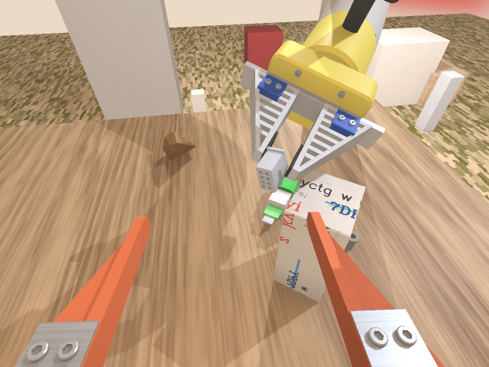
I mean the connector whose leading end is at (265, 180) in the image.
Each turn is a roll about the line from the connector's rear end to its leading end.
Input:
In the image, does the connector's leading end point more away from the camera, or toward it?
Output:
toward

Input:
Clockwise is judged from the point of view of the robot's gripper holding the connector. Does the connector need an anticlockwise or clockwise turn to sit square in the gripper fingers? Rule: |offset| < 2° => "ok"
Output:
anticlockwise
